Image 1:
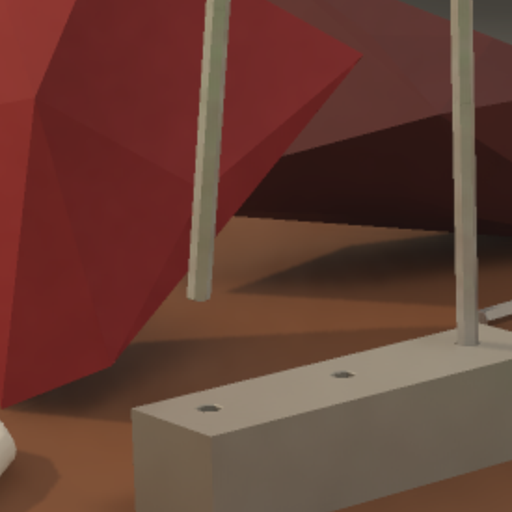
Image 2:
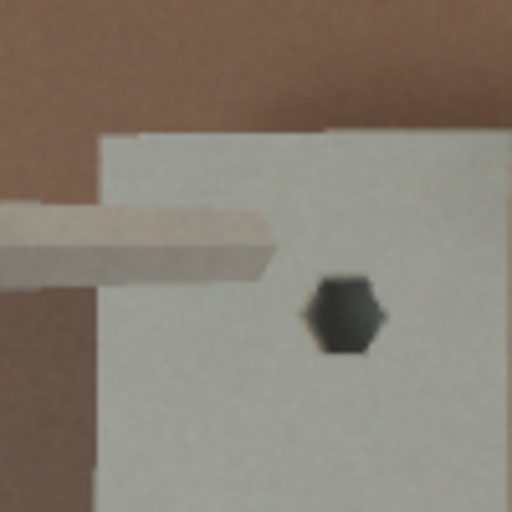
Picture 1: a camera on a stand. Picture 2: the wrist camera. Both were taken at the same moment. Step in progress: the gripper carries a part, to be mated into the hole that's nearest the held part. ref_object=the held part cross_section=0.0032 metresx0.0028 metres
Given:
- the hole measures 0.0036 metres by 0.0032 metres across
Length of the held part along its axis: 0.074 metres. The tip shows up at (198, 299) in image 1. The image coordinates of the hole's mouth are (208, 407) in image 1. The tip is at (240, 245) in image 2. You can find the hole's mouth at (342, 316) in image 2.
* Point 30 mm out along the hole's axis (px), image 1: (201, 193)
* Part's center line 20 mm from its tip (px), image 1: (208, 153)
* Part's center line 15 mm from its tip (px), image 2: (122, 245)
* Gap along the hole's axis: 15.8 mm
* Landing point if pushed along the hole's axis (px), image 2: (324, 277)
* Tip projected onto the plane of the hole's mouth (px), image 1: (202, 411)

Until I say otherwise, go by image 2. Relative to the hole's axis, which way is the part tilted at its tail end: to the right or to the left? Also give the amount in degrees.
3° left

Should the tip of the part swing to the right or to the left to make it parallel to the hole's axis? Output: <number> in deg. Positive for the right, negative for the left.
-3

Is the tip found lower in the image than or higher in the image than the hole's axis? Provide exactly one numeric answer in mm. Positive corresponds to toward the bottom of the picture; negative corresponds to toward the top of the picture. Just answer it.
-1.7

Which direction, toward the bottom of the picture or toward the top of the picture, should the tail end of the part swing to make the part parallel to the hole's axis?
Up

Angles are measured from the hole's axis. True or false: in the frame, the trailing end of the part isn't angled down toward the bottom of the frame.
False
